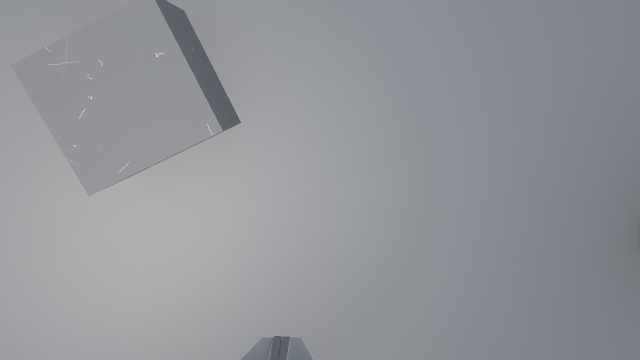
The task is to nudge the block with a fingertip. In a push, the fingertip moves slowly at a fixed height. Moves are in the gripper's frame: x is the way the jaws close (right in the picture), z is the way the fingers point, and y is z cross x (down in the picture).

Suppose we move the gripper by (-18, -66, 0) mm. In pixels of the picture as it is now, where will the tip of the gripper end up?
(206, 101)

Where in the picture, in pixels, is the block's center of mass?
(139, 97)

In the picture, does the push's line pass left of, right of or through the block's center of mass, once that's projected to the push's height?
Right of it

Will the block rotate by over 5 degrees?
Yes.

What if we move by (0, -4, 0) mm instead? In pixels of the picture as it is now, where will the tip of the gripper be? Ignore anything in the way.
(282, 333)

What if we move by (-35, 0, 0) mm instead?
(154, 347)

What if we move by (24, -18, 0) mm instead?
(371, 286)
